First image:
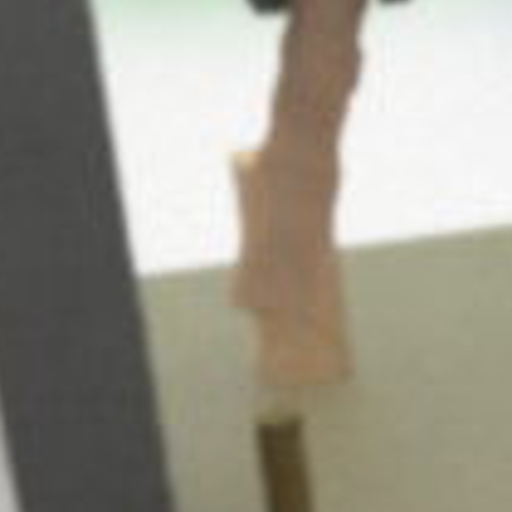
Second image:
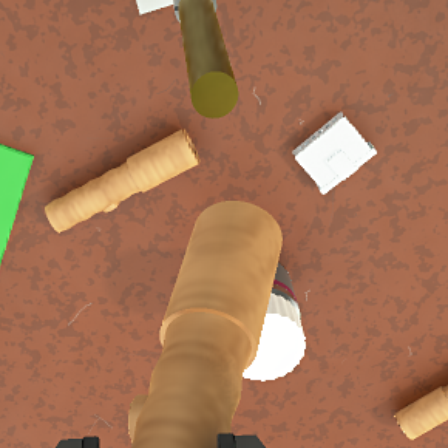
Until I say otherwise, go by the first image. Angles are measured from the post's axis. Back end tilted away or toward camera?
away
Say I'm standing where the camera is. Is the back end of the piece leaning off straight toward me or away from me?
Away
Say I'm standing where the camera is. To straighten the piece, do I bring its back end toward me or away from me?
Toward
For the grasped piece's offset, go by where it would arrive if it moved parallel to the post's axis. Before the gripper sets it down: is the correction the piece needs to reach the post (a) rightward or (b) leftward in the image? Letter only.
b
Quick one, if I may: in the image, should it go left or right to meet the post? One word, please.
left
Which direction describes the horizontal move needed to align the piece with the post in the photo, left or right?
Left
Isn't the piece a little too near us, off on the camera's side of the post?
No
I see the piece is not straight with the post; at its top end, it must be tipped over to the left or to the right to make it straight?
It must be tipped to the left.
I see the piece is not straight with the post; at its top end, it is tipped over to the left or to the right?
It is tipped to the right.
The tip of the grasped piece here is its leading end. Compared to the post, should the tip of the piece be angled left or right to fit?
Right.
